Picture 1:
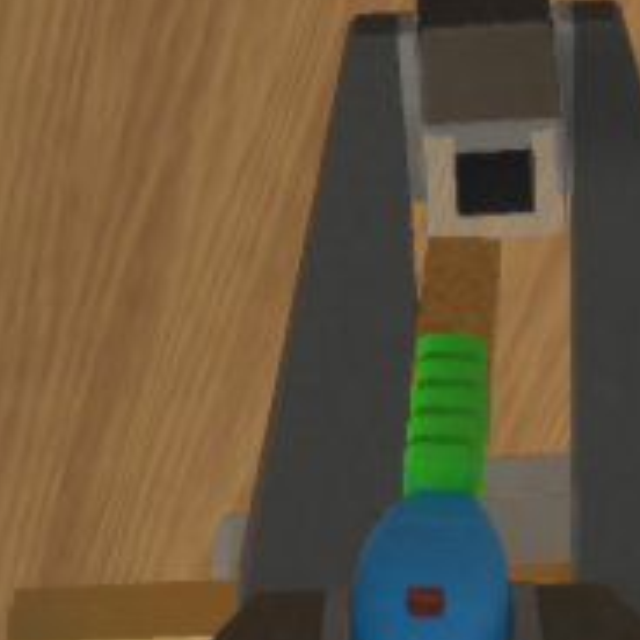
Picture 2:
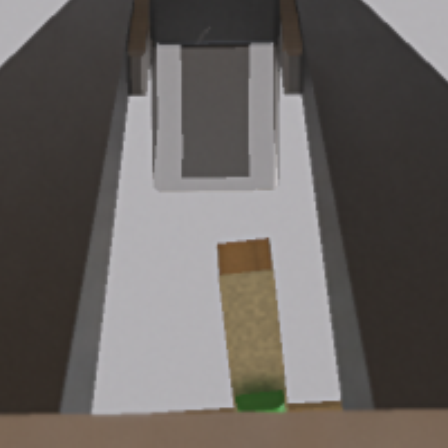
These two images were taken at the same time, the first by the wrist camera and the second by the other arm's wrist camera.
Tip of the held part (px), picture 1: [464, 263]
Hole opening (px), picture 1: [495, 183]
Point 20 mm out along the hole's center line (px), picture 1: [505, 318]
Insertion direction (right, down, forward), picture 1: [0.00, -0.66, 0.75]
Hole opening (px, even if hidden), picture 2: [215, 158]
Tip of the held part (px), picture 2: [244, 256]
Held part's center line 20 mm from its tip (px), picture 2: [260, 398]
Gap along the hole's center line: 14.1 mm
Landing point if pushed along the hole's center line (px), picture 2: [244, 150]
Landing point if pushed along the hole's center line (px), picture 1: [459, 171]
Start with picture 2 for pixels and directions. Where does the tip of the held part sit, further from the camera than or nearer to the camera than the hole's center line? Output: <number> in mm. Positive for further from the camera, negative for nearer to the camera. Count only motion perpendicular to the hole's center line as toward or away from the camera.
+1.7
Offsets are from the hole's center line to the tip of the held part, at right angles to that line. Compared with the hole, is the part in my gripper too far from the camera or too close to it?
It's too far from the camera.
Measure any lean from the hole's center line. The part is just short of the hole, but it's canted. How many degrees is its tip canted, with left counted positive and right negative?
+6°
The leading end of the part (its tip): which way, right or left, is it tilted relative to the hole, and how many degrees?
Left, 6°
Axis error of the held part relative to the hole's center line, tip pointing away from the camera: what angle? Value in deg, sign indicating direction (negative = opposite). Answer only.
+1
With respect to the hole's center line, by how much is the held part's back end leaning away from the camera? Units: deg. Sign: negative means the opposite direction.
-1
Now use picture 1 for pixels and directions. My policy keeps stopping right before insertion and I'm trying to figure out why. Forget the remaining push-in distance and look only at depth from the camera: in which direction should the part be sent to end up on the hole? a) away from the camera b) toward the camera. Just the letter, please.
a
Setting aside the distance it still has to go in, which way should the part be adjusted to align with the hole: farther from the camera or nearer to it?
Farther
